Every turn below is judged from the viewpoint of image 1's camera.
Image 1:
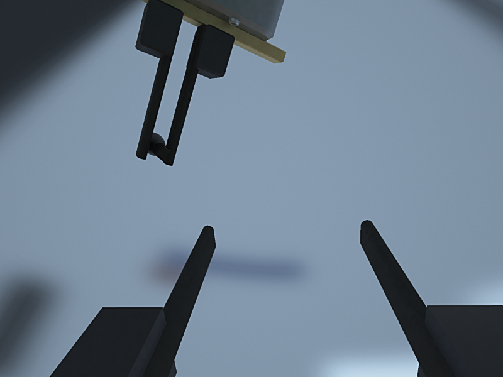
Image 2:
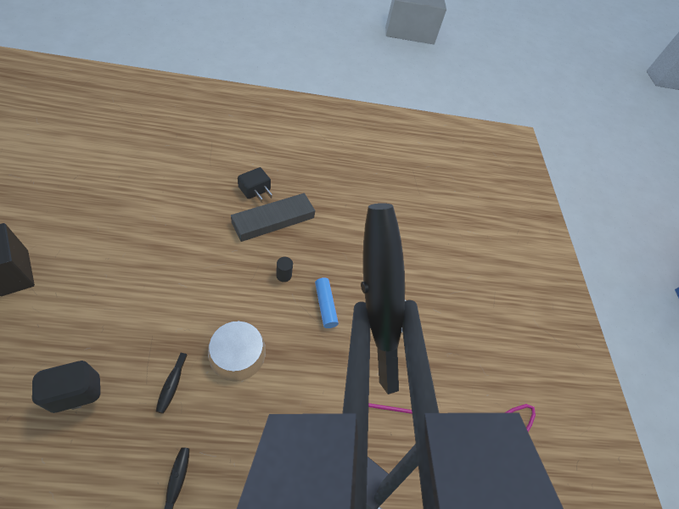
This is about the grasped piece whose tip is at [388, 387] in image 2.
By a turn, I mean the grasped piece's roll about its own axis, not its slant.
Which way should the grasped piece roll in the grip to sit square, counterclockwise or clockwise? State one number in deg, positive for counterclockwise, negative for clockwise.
24

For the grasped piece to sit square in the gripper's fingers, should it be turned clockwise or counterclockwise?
Counterclockwise

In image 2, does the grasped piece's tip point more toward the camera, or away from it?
Away
